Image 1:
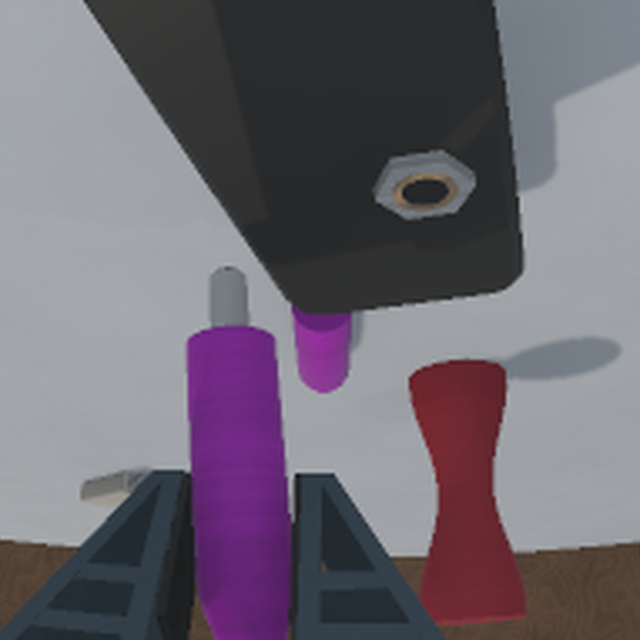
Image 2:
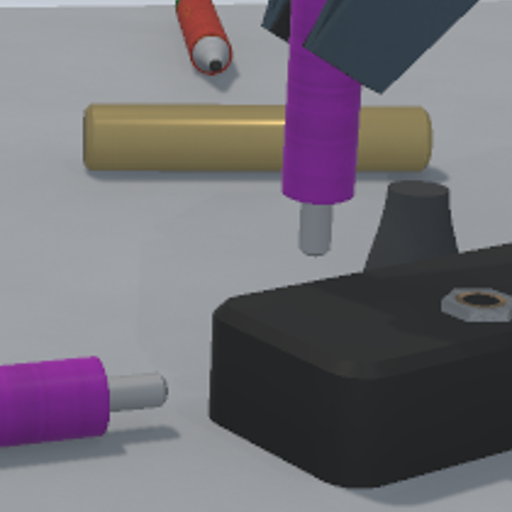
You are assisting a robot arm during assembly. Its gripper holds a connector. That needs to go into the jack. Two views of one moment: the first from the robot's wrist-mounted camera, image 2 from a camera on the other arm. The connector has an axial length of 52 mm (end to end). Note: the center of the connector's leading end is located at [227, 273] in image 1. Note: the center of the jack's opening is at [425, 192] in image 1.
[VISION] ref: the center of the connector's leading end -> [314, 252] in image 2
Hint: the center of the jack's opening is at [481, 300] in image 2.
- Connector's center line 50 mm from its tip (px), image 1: [250, 629]
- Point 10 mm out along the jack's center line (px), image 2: [484, 240]
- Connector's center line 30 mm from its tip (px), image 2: [324, 84]
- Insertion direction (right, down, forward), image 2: [-0.05, 0.98, 0.17]
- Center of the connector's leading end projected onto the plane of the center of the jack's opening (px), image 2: [313, 261]
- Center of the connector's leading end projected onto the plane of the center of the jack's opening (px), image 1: [228, 264]
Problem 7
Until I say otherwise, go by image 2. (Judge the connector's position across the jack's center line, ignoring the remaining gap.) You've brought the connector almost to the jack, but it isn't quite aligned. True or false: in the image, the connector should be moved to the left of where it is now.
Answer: False
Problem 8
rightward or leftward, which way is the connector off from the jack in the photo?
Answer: leftward
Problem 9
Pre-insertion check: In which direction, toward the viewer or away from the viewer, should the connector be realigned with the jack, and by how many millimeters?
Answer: Toward the viewer, 15.8 mm
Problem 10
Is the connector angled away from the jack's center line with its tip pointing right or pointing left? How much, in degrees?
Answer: Left, 0.8°
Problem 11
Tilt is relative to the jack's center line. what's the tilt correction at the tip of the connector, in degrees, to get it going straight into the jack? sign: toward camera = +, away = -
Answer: +5.6°
